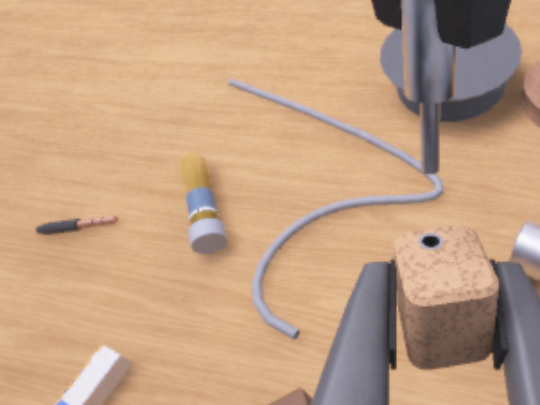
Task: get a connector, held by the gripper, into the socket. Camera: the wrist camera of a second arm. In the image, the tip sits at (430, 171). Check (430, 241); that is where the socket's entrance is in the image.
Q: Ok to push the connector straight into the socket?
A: Yes. It's lined up and straight, so push it straight in.
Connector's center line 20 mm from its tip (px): (429, 83)
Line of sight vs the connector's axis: 57°
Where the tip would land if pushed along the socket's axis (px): (430, 241)
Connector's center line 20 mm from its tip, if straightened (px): (429, 83)
